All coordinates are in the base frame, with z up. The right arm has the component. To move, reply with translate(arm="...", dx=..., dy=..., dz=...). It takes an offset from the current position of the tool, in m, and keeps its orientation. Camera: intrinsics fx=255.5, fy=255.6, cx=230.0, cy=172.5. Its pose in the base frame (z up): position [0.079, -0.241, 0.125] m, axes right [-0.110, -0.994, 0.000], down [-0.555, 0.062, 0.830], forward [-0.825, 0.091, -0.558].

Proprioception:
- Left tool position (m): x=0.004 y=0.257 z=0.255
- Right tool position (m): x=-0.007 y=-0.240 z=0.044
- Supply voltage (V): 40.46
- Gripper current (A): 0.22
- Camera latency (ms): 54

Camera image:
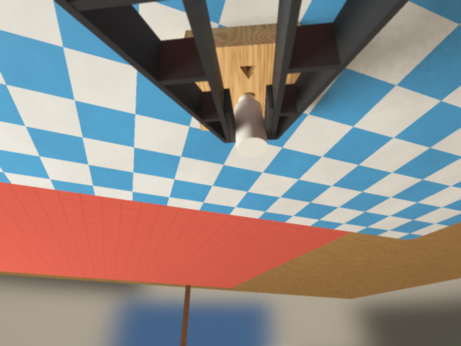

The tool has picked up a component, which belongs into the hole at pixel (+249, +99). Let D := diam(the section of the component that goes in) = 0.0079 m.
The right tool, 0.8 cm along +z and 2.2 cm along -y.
translate(arm="right", dx=0.000, dy=-0.022, dz=0.008)

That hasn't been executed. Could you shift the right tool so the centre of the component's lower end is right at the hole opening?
translate(arm="right", dx=-0.008, dy=-0.001, dz=-0.010)
